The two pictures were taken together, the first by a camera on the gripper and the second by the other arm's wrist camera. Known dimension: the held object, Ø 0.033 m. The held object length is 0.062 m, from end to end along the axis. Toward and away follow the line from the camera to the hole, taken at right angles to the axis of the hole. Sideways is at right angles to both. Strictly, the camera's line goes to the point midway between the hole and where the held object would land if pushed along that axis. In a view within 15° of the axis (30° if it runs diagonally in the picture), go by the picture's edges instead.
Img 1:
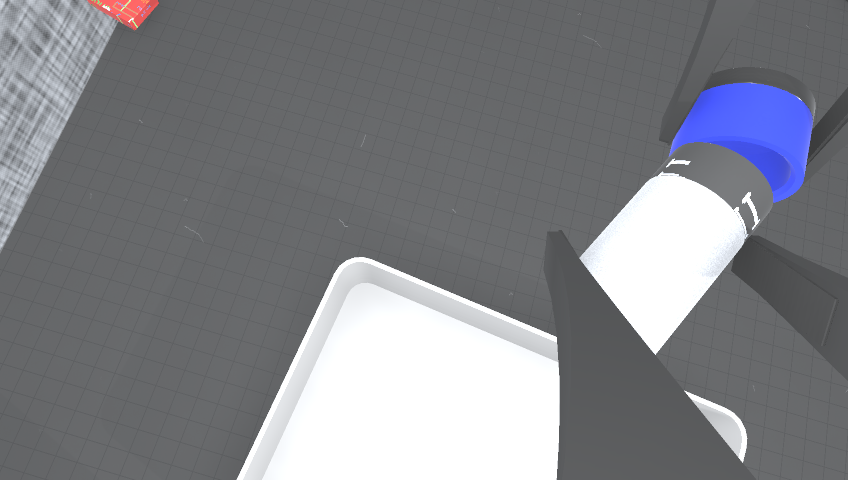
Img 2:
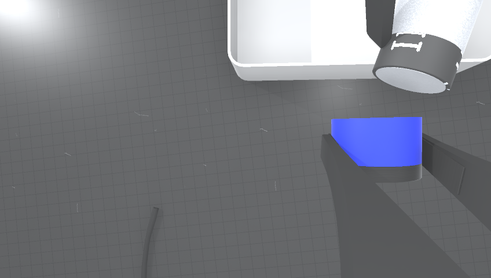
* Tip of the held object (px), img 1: [719, 182]
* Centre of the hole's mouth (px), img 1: [731, 173]
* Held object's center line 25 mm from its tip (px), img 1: [672, 237]
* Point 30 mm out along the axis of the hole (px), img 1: [715, 249]
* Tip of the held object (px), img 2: [408, 81]
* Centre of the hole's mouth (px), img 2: [374, 118]
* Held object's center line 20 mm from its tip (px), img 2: [424, 39]
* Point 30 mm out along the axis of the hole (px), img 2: [374, 57]
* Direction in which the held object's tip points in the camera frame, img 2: [-0.35, 0.94, 0.00]
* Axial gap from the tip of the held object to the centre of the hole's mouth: 16.2 mm
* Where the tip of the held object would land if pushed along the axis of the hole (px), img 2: [408, 117]
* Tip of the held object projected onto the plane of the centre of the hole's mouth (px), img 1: [728, 140]

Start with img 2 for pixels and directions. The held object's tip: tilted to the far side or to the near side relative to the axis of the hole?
Near side

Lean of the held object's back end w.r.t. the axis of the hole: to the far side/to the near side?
Far side

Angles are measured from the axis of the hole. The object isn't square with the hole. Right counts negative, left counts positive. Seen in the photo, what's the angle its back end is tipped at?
-18.8°

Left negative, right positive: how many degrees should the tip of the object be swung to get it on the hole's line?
18.8°

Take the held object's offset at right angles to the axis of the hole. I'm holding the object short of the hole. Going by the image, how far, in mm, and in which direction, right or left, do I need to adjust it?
15.0 mm, left

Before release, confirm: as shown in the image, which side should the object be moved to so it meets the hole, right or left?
Left

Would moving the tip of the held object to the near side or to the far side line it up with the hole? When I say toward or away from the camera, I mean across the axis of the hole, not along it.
Far side

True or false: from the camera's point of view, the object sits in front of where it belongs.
True
